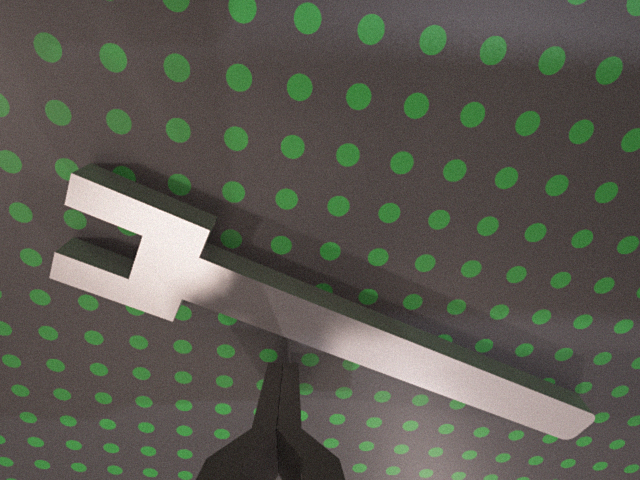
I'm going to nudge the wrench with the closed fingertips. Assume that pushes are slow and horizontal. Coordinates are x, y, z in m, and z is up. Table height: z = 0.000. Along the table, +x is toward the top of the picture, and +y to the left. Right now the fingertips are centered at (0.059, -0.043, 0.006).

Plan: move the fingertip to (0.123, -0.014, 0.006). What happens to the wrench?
It slides, and turns clockwise by about 15° (seen from above).
